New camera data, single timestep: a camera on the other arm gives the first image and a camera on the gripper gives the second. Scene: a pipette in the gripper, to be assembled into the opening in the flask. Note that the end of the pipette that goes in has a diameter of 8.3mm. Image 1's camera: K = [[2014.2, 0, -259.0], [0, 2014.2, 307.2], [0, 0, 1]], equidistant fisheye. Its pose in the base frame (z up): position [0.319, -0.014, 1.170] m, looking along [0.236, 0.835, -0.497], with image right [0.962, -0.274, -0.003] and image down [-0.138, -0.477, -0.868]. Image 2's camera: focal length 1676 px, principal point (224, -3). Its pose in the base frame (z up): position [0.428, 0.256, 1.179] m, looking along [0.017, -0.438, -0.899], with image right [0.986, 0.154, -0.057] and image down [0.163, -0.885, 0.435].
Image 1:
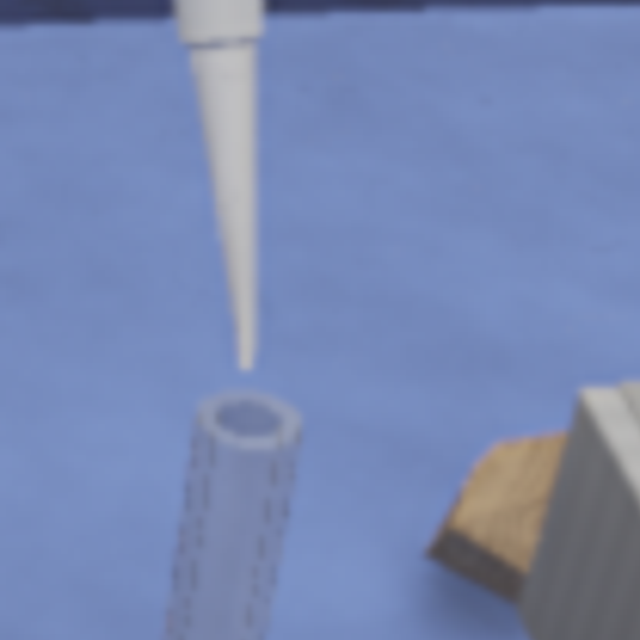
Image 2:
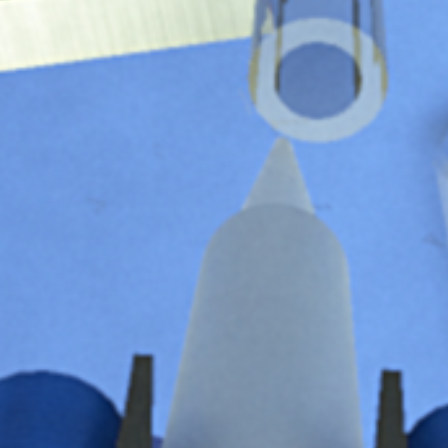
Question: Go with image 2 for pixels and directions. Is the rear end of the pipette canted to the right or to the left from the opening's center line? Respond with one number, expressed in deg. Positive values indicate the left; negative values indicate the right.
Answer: 0

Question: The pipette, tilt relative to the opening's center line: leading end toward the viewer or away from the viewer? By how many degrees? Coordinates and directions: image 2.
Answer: 18° away

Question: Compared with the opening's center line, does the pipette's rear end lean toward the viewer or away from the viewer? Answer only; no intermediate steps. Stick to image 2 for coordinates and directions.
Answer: Toward

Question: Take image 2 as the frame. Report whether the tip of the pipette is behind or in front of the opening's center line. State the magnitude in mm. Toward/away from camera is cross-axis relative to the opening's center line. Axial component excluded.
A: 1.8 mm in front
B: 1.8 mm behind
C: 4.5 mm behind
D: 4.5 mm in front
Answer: B

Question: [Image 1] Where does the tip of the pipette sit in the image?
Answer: (247, 368)

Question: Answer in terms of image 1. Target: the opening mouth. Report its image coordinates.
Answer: (249, 419)

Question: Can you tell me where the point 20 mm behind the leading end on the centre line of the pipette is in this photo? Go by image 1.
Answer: (236, 214)

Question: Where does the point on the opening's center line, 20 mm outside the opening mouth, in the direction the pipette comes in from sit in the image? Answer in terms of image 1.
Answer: (269, 286)

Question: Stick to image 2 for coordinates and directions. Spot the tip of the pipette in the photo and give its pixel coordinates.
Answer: (282, 144)

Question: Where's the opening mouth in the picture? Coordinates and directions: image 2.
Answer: (317, 81)

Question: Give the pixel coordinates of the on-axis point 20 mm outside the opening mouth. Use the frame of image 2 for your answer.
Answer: (316, 187)

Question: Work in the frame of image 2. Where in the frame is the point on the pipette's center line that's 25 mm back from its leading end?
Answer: (278, 212)

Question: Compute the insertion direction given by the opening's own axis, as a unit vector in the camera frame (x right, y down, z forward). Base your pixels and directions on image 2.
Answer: [0.06, -0.43, 0.90]

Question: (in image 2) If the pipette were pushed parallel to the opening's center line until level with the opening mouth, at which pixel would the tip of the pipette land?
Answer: (284, 95)

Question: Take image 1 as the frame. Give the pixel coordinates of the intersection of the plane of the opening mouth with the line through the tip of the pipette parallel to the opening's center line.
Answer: (237, 432)

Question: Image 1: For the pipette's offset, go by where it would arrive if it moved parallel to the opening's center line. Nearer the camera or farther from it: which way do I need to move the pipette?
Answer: Farther from it.

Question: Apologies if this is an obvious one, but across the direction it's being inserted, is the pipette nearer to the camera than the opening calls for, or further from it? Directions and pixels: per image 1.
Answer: nearer

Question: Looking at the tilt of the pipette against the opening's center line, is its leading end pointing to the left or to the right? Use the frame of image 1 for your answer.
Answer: Right

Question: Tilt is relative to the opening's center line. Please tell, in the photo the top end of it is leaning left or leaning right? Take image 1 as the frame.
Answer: left
